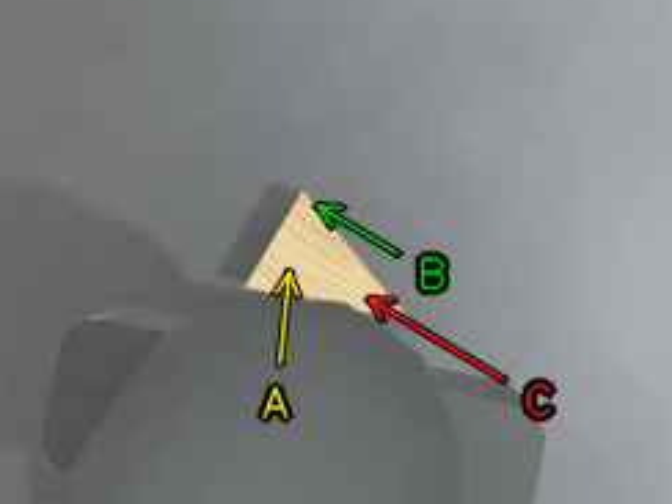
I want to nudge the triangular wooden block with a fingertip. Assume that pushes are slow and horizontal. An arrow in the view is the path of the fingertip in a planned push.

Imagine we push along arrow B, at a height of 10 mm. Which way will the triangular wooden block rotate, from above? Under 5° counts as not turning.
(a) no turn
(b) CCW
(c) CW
b
